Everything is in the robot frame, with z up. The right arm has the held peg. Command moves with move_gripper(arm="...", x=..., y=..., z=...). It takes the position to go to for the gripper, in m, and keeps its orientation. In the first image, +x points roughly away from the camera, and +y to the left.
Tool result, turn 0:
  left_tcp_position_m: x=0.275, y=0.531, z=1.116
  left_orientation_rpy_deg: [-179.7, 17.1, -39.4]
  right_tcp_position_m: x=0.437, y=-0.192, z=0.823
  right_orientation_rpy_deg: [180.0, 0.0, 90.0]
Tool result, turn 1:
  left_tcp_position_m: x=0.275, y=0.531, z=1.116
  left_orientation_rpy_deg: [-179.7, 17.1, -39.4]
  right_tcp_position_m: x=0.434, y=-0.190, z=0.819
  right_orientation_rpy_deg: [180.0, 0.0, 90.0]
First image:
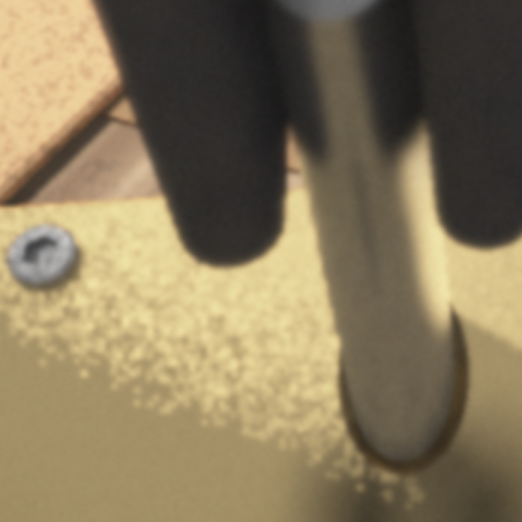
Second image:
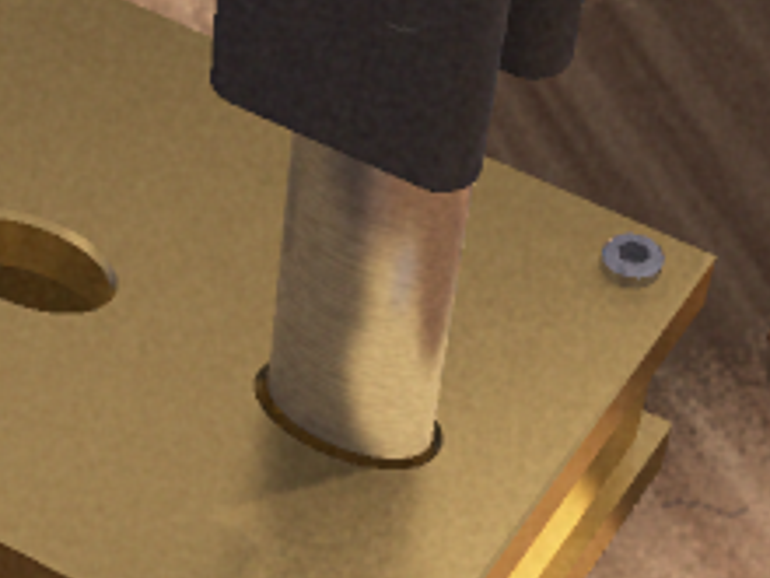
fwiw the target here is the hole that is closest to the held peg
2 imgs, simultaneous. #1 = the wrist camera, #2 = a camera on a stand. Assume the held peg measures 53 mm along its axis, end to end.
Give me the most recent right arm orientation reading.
[180.0, 0.0, 90.0]

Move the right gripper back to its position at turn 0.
move_gripper(arm="right", x=0.437, y=-0.192, z=0.823)

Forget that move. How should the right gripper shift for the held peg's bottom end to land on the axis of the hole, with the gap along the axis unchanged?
move_gripper(arm="right", x=0.434, y=-0.190, z=0.819)

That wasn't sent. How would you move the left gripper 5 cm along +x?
move_gripper(arm="left", x=0.325, y=0.531, z=1.116)
